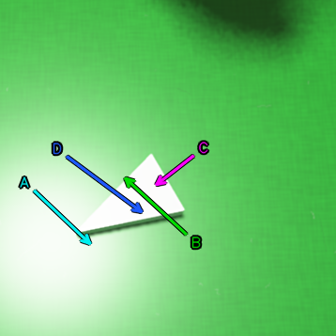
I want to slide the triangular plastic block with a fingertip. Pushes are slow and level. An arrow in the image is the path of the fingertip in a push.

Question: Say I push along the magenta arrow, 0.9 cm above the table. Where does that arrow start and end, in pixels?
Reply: From [193, 156] to [156, 184]

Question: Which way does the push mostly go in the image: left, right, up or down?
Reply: left

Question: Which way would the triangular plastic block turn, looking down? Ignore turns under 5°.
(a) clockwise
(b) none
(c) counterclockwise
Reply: b
